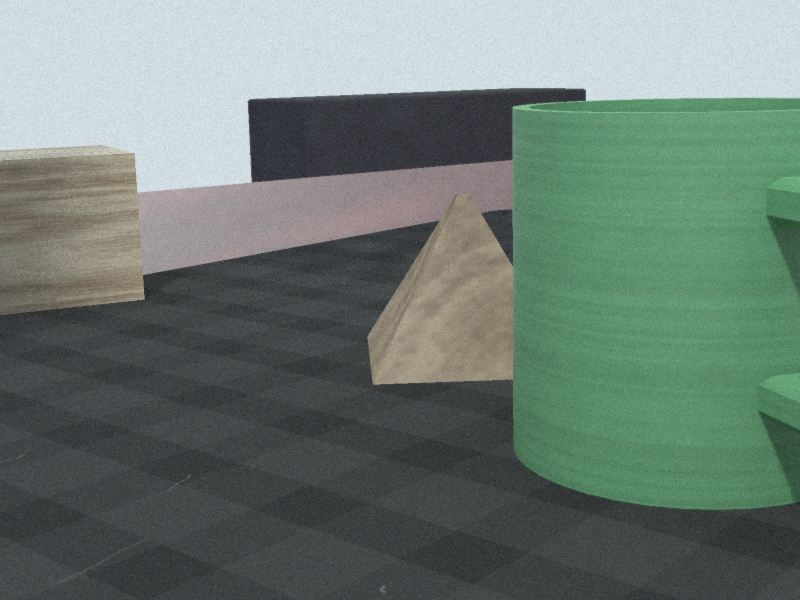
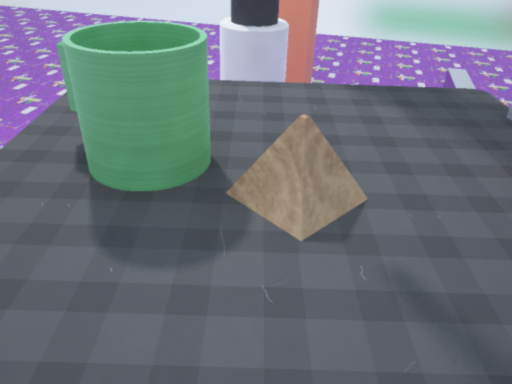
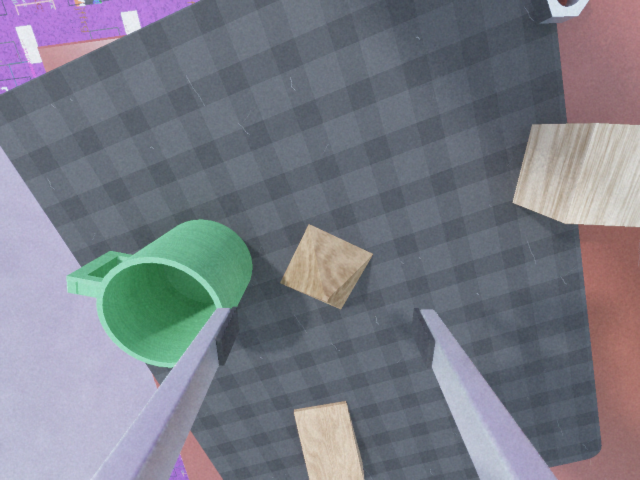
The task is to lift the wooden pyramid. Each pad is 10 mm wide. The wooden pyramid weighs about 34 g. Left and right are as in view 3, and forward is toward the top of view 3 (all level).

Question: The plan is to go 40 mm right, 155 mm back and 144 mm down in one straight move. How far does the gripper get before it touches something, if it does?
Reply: About 206 mm
